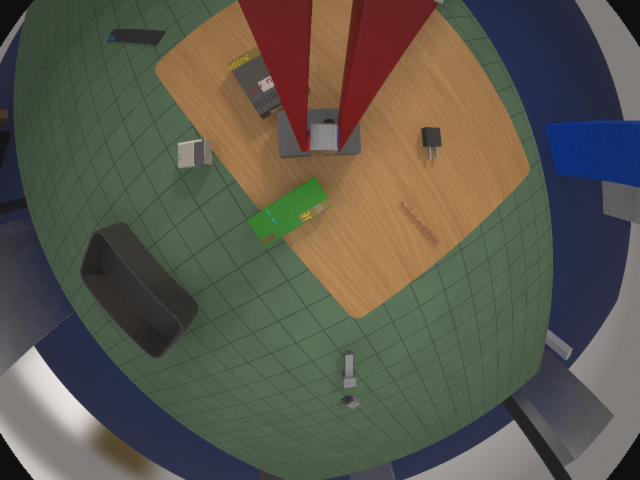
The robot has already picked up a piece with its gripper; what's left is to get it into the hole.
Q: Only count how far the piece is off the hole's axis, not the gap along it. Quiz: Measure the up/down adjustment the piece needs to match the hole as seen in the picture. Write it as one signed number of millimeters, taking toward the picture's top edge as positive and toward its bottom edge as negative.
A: +22.5 mm
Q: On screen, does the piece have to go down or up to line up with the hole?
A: Up
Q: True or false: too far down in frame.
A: True
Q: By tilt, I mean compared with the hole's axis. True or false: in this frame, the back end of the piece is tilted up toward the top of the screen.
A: True
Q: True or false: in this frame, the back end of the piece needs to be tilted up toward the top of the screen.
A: False
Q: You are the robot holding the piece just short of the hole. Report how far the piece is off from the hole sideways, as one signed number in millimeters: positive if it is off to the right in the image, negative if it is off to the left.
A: -10.2 mm
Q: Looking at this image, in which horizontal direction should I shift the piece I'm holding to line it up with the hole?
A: To the right.
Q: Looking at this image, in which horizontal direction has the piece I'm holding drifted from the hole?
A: To the left.
